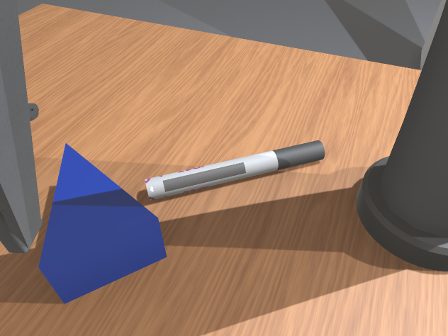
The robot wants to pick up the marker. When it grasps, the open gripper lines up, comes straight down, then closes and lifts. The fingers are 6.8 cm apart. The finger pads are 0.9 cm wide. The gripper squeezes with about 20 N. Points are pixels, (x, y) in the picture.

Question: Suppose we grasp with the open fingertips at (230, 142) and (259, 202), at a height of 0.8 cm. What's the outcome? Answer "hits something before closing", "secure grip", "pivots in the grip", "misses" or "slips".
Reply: secure grip
